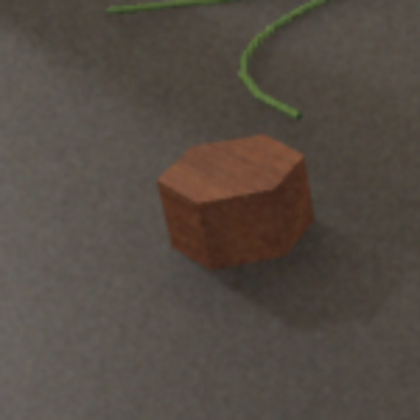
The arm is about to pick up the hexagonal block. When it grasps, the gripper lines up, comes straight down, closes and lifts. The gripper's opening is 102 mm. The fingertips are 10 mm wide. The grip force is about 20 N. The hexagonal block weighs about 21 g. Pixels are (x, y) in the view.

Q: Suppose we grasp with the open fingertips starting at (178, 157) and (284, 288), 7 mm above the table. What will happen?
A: It's held firmly, and lifts cleanly.
